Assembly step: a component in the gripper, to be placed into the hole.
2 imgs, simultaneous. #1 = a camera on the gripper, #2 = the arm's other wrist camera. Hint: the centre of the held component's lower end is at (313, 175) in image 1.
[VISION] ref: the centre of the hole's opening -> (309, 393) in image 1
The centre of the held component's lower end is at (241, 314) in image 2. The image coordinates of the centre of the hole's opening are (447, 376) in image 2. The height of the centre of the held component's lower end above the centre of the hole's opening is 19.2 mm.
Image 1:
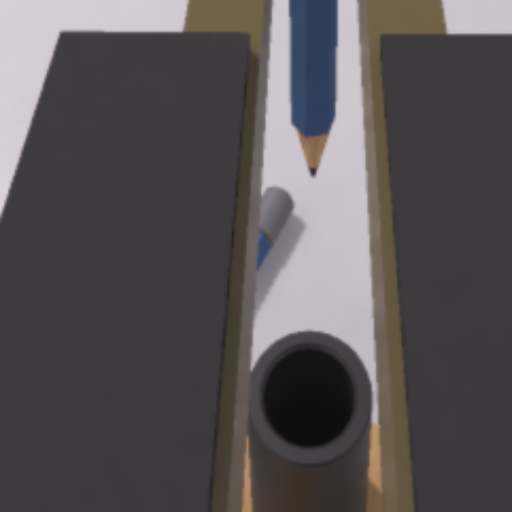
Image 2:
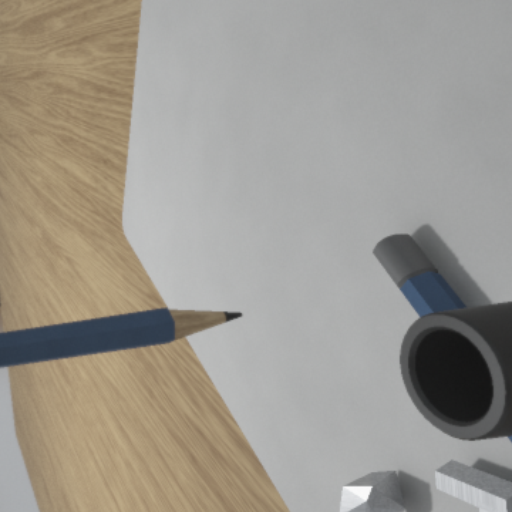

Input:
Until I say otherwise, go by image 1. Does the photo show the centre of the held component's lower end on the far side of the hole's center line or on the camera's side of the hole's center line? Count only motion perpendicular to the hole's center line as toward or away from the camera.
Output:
Far side

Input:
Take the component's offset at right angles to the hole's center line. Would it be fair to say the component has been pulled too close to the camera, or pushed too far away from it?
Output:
pushed

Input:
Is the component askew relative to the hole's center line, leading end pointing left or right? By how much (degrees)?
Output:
0.0°

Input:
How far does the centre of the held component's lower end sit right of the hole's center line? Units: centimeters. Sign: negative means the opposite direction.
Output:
0.1

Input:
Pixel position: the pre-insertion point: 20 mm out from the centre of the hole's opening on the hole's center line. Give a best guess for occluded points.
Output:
(309, 322)

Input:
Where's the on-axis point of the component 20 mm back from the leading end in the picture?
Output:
(313, 98)

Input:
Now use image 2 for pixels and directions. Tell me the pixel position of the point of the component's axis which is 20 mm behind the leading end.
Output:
(141, 329)

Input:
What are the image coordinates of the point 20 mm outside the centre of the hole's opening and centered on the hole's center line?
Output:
(317, 393)

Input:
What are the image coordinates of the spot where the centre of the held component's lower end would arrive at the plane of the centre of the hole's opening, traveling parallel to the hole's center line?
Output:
(340, 299)

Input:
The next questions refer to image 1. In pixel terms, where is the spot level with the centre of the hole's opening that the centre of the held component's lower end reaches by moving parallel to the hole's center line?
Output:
(312, 242)
